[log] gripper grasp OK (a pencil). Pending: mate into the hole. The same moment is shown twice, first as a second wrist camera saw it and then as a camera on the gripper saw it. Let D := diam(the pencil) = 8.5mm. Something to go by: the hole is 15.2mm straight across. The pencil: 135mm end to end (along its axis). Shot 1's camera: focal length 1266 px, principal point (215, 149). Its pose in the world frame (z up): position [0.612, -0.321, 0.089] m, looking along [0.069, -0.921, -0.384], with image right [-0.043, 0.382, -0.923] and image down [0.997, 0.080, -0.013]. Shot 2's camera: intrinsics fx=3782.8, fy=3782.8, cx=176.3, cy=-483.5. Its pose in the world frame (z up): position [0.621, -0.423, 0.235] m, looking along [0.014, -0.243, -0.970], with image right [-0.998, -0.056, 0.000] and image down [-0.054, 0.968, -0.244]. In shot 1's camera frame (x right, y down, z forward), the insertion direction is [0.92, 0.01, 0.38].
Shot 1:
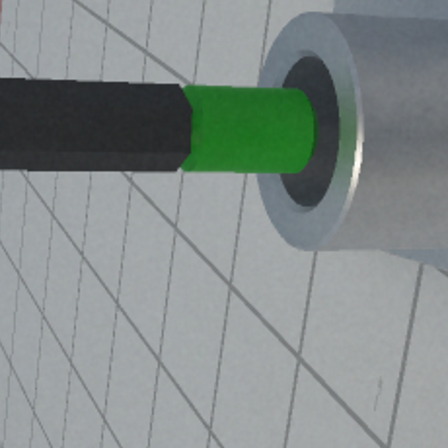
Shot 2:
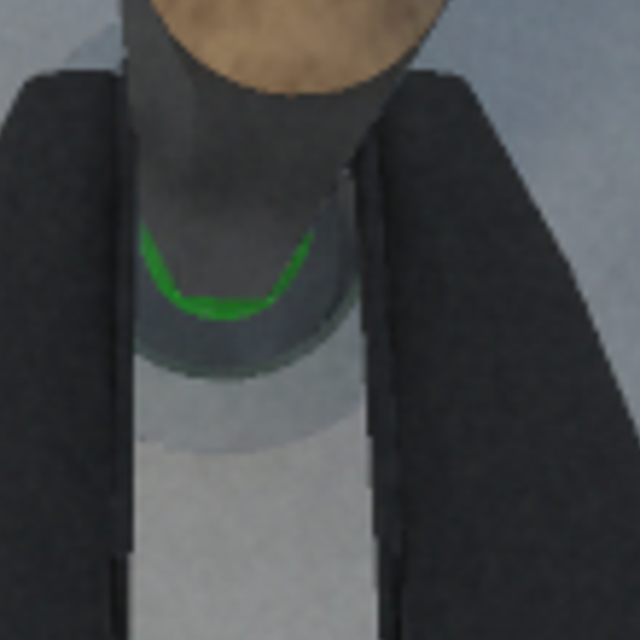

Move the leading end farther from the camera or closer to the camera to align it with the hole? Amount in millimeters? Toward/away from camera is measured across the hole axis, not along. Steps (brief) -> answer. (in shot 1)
Leading end at (303, 131), hole at (300, 131)
Gap along the axis ≈ 0.2 mm
Pushed straight in, it lands at (305, 131)
Its miss has a component of 4.2 px closer to the camera
Scale that way ≈ 4.47 px/mm
Offset = 4.2 / 4.47 = 0.9 mm
Final answer: 0.9 mm farther

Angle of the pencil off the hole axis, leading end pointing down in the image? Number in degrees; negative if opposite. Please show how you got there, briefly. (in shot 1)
Leading end at (303, 131)
20 mm back along its center line: (112, 126)
If it were straight, that would be at (112, 127)
The difference has a component of 0.6 px up in the image
At about 10.66 px/mm, that's 0.6 / 10.66 = 0.1 mm
Its rear end leans asin(0.1 / 20) = 0° that way
Final answer: 0

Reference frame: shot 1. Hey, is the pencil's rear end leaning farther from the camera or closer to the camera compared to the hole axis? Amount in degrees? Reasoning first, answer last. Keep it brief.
If it were straight, the pencil would be seen about 63° from end-on
It's seen about 63° from end-on
Its rear end leans 63 - 63 = 0°
Final answer: 0°

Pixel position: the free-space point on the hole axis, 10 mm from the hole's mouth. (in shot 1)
(208, 129)

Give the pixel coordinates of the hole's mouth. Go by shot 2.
(222, 221)

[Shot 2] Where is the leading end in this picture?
(222, 239)

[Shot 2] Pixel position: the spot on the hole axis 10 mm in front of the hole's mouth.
(224, 208)

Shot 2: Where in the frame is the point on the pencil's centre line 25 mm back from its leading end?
(230, 207)

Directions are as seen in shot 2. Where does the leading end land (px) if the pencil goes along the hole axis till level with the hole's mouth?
(222, 239)

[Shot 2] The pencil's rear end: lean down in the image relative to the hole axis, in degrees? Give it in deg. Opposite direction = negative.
0

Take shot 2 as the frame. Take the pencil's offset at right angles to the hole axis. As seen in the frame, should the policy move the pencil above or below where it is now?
Above

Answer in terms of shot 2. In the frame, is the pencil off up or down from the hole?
down
